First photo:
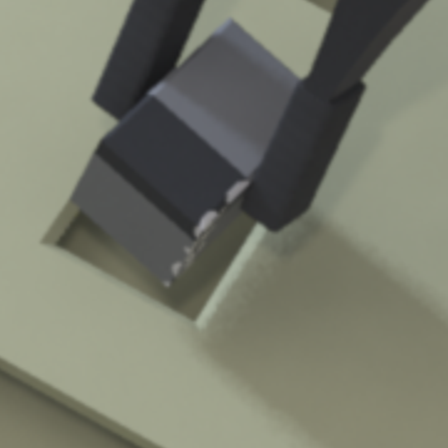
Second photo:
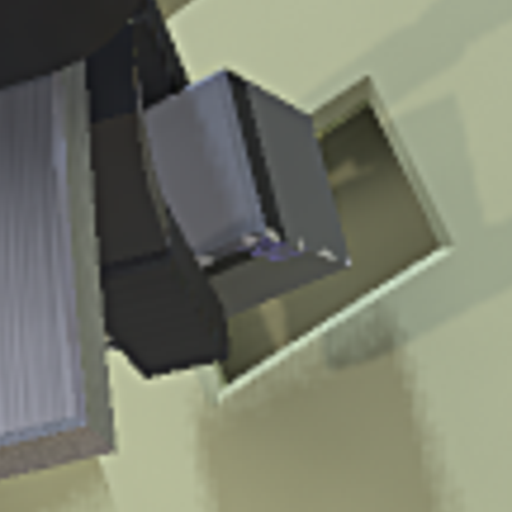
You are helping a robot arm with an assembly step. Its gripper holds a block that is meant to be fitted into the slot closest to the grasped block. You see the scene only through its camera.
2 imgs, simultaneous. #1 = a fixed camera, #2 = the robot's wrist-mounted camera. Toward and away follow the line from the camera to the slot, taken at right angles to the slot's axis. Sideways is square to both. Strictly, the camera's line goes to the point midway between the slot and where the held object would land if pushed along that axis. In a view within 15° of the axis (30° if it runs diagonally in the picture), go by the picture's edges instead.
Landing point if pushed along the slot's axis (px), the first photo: (171, 210)
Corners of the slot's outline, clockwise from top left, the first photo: (167, 75), (302, 149), (197, 317), (56, 239)
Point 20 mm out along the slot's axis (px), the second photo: (200, 198)
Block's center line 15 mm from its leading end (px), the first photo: (205, 140)
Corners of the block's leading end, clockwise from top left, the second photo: (123, 217), (309, 126), (346, 262), (153, 346)
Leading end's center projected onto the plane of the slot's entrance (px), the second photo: (265, 254)
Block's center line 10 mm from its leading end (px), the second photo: (185, 224)
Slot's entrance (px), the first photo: (181, 193)
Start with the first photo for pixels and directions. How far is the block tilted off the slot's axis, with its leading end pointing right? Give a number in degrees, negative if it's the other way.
-6
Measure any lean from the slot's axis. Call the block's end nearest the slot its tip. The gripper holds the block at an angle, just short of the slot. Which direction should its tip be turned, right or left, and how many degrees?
Right, 6 degrees
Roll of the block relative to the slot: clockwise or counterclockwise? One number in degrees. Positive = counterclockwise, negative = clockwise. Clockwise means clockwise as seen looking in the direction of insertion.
-11
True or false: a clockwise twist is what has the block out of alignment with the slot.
True
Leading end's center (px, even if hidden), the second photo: (227, 237)
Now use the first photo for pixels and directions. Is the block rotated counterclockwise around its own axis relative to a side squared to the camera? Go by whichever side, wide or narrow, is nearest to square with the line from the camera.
No
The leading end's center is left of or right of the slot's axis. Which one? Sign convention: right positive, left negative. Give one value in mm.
-0.7
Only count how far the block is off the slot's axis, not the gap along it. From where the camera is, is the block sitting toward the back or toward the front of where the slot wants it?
front
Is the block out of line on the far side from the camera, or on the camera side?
On the camera side, 3.6 mm.
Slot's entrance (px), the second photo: (286, 239)
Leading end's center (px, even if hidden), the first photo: (180, 182)
